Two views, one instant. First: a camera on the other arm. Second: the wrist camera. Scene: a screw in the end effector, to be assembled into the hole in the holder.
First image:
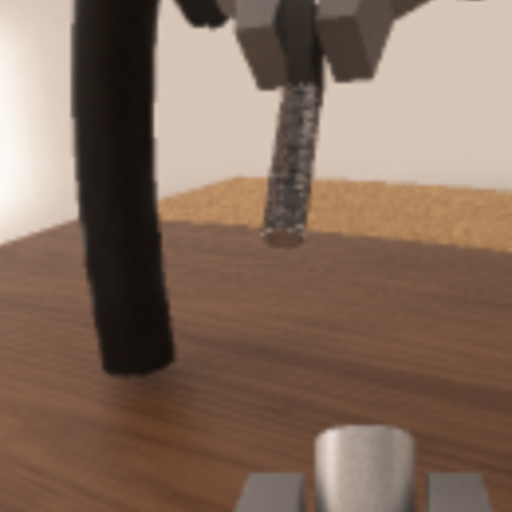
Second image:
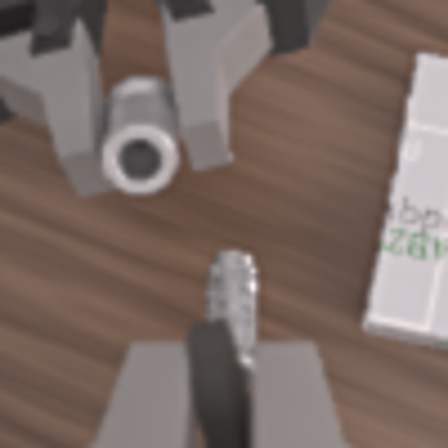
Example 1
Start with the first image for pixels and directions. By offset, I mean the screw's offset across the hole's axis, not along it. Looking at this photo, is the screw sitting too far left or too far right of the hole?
It's sitting too far left.
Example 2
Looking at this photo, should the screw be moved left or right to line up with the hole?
It should be moved right.
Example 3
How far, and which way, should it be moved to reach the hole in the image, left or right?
10.9 mm right
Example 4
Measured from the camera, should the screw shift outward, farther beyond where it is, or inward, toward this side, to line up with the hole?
Inward
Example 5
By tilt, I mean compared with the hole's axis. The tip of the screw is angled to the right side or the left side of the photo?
It is angled to the left side.
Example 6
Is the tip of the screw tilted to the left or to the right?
The tip is tilted to the left.
